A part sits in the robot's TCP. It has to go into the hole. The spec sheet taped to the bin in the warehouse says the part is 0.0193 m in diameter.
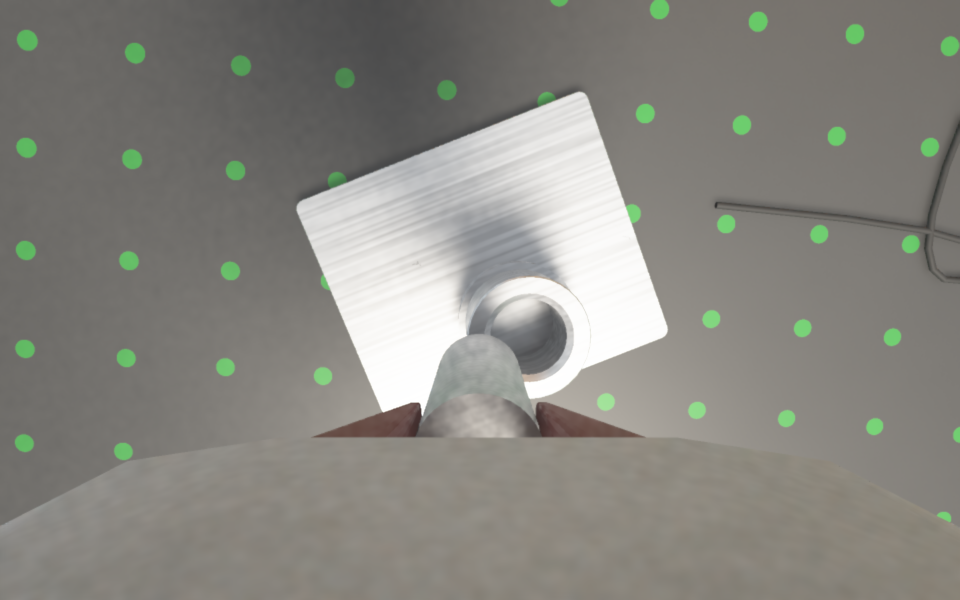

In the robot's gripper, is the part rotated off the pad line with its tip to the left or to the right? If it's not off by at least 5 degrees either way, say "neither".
neither
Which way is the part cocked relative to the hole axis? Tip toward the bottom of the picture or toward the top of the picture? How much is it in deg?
1 degree down
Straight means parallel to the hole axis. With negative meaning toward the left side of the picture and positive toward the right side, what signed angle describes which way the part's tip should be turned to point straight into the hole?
-2°
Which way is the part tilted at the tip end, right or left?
Right
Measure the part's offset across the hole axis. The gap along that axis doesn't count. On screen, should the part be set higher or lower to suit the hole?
higher
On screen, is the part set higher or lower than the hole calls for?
lower
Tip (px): (478, 374)
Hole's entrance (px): (529, 338)
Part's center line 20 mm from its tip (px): (478, 398)
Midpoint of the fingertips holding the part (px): (478, 428)
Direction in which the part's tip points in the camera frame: [0.00, -0.11, 0.99]
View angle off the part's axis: 13 degrees
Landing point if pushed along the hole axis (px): (477, 364)
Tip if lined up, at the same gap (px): (535, 347)
